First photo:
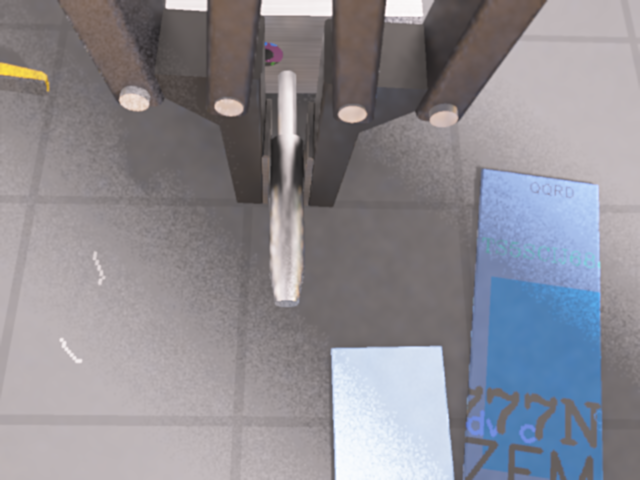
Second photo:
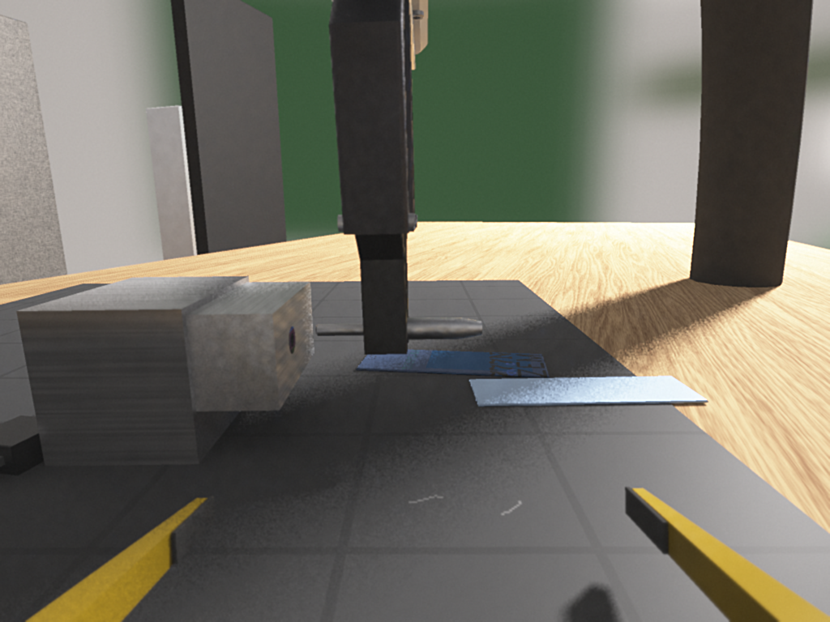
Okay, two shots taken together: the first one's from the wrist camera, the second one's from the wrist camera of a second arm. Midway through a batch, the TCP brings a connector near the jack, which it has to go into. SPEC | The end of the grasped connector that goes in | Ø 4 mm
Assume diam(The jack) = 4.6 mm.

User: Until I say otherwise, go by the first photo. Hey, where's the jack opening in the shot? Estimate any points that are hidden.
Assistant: (264, 54)
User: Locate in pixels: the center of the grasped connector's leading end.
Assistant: (287, 74)
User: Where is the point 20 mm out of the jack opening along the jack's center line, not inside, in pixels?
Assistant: (262, 128)
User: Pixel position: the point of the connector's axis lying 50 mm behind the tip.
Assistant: (286, 282)
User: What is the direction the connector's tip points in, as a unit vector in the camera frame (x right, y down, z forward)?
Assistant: [-0.02, -0.92, 0.39]
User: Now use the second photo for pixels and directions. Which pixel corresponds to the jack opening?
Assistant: (292, 340)
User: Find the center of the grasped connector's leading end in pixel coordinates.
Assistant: (316, 330)
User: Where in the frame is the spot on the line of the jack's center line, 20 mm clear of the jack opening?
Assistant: (354, 339)
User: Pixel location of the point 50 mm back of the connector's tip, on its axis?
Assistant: (468, 328)
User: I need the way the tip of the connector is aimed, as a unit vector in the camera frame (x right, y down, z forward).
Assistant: [-1.00, 0.01, -0.01]
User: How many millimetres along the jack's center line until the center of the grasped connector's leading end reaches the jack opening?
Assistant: 7 mm
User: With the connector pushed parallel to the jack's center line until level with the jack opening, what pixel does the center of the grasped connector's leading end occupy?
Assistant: (295, 330)
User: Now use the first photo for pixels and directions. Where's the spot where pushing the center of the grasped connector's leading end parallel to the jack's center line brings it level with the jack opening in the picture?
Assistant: (287, 49)
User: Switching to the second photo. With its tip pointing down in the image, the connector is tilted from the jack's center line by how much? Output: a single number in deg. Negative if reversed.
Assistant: 0
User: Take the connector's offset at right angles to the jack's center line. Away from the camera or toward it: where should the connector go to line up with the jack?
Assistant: Toward it
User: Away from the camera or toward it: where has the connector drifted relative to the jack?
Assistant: Away from it
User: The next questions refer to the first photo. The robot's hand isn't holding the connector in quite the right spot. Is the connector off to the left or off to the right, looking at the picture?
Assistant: It's off to the right.
